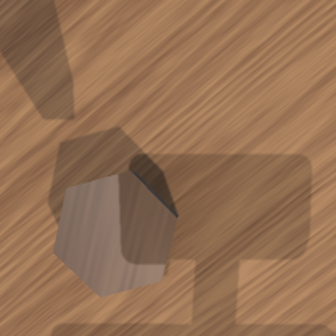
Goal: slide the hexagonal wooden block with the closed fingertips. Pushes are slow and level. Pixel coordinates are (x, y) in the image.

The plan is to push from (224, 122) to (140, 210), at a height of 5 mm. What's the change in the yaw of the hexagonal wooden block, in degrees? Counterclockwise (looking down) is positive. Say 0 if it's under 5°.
0
